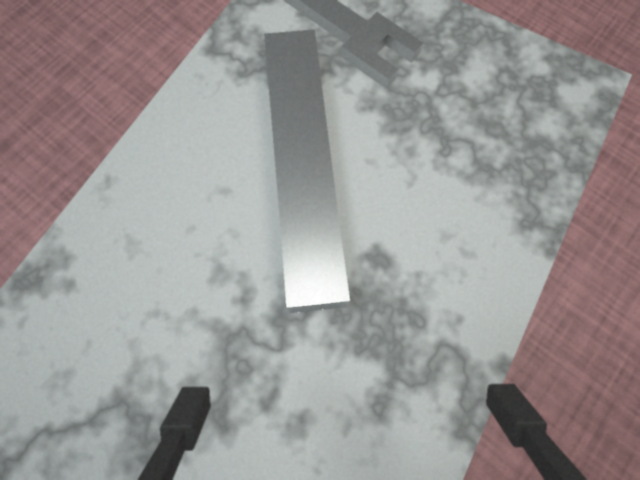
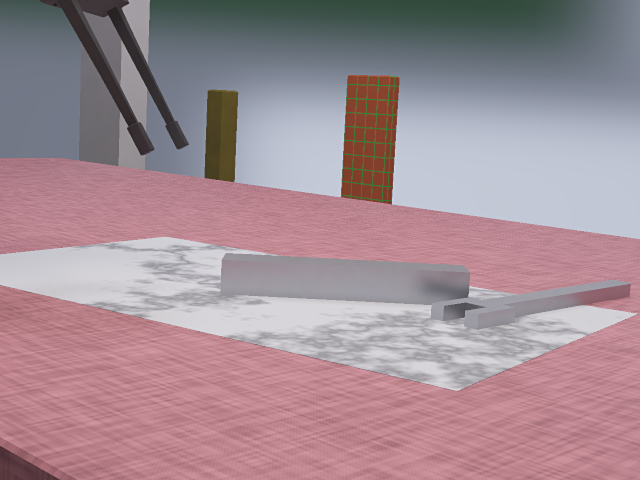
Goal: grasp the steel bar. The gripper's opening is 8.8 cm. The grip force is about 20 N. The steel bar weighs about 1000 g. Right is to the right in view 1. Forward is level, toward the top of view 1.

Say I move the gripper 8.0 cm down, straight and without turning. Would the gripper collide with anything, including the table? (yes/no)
no

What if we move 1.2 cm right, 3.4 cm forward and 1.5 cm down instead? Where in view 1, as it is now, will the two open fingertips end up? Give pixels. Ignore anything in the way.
(259, 299) and (492, 298)

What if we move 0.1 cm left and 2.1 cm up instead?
(187, 401) and (510, 398)

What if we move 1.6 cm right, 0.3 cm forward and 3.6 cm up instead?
(241, 391) and (605, 387)
